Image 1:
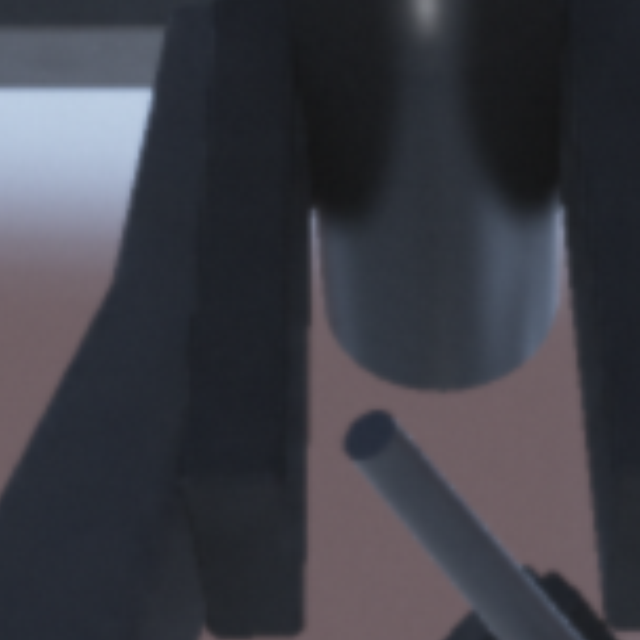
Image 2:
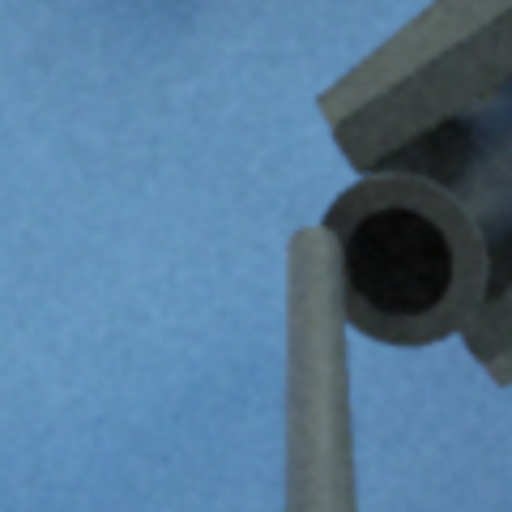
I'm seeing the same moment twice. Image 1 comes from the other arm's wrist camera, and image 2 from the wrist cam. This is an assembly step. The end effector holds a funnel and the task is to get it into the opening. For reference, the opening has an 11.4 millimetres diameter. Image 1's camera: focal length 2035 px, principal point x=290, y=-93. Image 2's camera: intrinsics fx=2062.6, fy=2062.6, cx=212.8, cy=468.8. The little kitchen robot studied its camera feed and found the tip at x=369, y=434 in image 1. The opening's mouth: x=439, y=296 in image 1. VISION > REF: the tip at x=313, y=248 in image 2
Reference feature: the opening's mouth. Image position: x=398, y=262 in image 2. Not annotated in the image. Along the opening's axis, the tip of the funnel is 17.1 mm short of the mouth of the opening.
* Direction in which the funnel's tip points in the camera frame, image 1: [-0.51, -0.71, -0.48]
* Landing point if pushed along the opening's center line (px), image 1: x=358, y=311
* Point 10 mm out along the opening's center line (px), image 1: x=443, y=371
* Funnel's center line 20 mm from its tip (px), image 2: x=316, y=378
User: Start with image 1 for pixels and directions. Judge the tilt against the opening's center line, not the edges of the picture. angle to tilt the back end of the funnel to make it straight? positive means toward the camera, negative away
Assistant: -8°
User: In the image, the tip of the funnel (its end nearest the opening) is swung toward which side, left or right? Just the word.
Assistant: left
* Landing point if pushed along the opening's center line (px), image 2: x=373, y=202
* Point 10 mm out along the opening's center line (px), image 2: x=365, y=290
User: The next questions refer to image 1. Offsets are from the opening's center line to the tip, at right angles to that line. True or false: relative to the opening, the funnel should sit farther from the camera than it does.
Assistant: True
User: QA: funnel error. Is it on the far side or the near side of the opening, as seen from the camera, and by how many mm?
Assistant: Near side, 1.0 mm
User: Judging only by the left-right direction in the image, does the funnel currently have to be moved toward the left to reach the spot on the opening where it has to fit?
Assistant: No
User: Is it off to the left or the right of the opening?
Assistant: left
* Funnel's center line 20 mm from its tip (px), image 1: x=479, y=566
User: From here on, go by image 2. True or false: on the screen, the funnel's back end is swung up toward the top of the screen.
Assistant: False
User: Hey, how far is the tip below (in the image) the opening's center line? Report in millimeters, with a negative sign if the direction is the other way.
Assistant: -5.9
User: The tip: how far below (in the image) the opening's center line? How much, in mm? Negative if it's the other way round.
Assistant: -5.9
